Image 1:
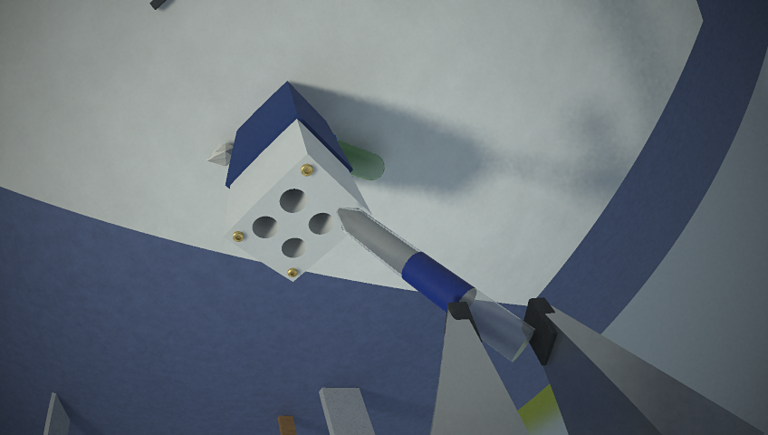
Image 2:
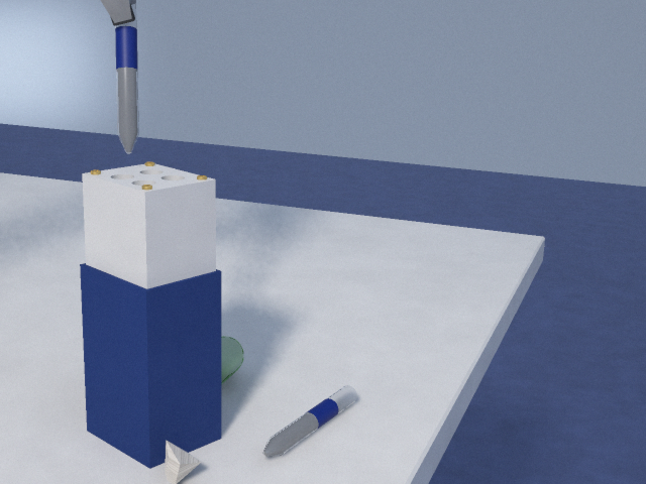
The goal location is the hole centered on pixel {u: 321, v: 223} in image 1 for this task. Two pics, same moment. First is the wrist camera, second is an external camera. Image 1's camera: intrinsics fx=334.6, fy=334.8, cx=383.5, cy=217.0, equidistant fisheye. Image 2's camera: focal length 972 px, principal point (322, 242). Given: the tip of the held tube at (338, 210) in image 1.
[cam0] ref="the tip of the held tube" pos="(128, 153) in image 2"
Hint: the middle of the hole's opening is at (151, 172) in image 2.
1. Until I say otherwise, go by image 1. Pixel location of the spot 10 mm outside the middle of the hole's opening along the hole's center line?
(324, 235)
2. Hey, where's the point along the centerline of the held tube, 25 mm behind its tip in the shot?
(372, 235)
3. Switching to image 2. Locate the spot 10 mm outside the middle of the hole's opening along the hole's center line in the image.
(151, 155)
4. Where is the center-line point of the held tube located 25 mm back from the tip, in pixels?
(127, 111)
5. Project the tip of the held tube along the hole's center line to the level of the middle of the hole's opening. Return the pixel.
(129, 169)
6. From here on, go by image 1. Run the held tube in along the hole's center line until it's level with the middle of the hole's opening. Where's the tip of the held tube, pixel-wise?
(334, 199)
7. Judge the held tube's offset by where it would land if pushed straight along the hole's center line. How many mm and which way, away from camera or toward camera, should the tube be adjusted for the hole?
11 mm away from the camera.
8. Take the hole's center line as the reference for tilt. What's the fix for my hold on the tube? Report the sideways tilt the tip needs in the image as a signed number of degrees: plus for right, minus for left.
22°
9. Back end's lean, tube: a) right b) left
a
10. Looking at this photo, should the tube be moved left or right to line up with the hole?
It should be moved left.
